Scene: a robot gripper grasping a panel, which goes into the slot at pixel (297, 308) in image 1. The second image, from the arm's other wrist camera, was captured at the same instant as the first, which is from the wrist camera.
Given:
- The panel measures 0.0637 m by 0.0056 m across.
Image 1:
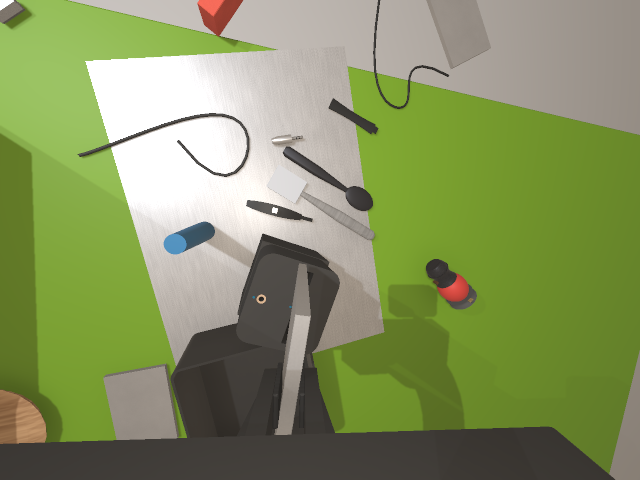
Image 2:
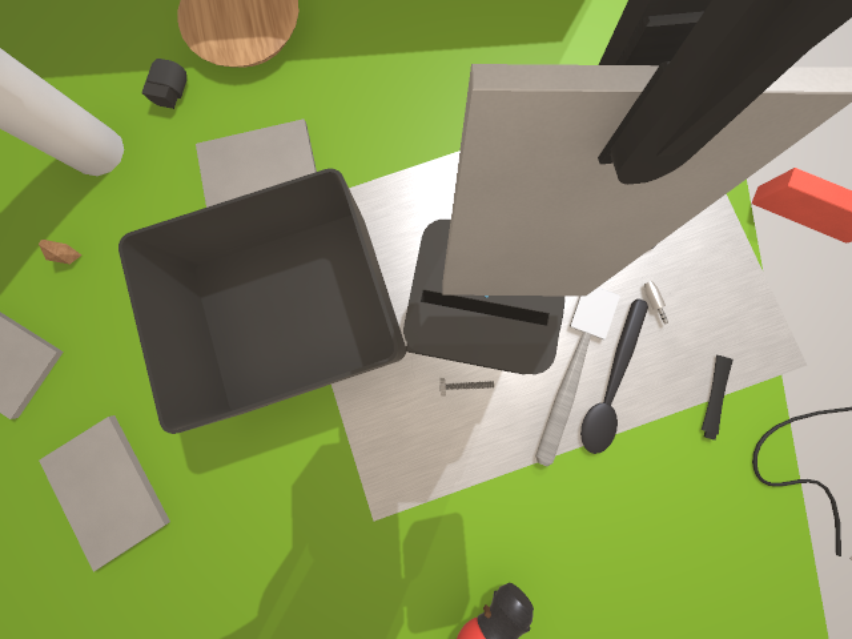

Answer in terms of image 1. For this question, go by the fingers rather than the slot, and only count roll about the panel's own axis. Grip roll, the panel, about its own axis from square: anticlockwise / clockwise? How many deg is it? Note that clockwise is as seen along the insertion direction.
Clockwise, 8°
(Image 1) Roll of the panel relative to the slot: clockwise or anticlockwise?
Anticlockwise
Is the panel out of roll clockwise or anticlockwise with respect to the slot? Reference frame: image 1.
Anticlockwise
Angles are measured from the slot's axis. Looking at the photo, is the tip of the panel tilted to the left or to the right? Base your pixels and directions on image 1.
To the right.
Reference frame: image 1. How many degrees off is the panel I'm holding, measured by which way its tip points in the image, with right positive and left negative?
8°
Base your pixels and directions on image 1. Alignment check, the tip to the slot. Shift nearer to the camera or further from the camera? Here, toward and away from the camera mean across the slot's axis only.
Further
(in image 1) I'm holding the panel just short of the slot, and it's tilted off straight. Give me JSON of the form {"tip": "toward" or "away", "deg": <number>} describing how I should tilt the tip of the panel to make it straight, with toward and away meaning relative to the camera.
{"tip": "toward", "deg": 5}
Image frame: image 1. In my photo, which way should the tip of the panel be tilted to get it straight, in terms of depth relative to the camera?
Toward the camera
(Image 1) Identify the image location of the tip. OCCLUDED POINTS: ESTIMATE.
[296, 305]
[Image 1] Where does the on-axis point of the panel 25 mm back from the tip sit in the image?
[295, 318]
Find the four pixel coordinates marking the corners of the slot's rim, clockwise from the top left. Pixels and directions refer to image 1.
[306, 271], [313, 273], [288, 344], [281, 343]
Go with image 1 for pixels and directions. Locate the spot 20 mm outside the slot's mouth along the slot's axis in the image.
[301, 318]
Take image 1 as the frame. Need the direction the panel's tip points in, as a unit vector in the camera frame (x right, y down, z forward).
[-0.07, -0.09, 0.99]
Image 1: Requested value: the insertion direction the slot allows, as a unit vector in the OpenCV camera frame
[-0.22, -0.13, 0.97]
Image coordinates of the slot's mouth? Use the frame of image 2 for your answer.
[484, 307]
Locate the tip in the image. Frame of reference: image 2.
[513, 289]
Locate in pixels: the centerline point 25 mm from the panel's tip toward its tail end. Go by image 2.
[530, 266]
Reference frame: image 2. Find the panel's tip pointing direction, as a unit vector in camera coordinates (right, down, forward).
[0.00, 0.27, 0.96]
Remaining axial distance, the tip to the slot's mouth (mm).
19 mm
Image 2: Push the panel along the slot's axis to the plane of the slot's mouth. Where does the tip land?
[504, 297]
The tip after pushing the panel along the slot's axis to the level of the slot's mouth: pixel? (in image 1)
[293, 296]
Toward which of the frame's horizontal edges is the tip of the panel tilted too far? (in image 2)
Toward the bottom edge
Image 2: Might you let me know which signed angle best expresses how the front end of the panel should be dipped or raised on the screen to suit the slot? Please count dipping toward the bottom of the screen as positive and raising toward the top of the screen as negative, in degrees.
-9°
